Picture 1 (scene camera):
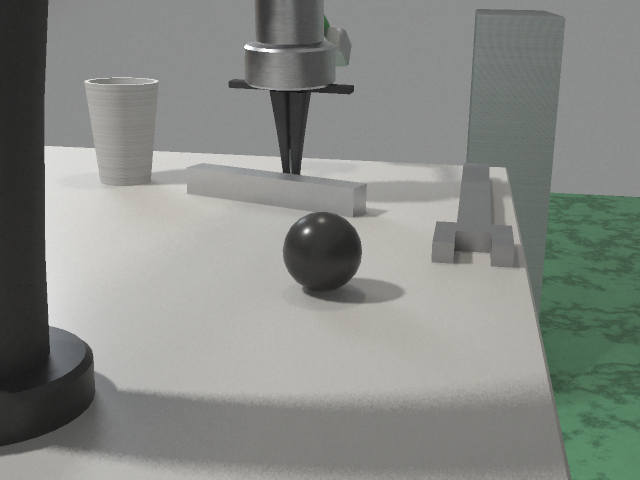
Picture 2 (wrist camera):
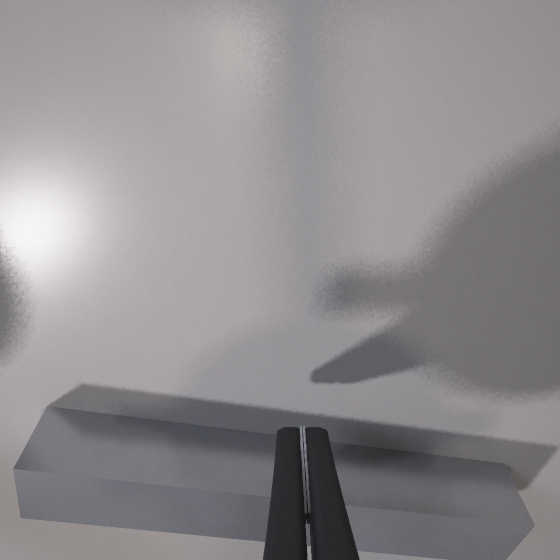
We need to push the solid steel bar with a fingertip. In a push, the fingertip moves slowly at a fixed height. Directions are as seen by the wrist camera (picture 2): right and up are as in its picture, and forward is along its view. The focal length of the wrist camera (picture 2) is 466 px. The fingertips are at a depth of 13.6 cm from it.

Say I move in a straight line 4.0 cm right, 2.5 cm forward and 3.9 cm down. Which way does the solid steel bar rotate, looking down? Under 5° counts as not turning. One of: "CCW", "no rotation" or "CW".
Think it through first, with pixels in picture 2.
The push goes from (301, 431) to (413, 521).
In picture 2, it goes mostly right.
The center of mass is at (282, 488). Projected to the push's height, it's at (283, 498).
The push's line passes above the center of mass.
Pushing right, above the center of mass, turns it clockwise.
Answer: CW

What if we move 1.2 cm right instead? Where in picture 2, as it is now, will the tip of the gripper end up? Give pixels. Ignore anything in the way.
(344, 431)

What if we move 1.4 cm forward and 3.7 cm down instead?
(299, 531)
